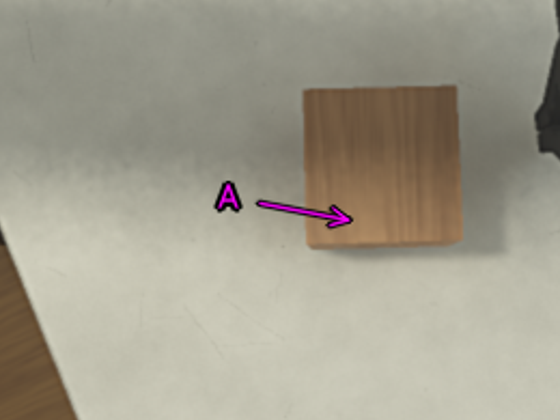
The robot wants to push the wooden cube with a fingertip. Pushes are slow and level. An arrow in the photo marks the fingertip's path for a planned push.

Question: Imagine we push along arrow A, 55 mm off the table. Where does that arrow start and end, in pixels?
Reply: From (259, 203) to (348, 220)

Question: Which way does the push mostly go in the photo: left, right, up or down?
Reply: right

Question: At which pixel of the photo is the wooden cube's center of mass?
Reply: (379, 172)

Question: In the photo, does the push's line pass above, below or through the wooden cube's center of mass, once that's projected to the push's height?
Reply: Below it

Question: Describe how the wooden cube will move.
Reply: It slides, and turns counterclockwise by about 20° (seen from above).
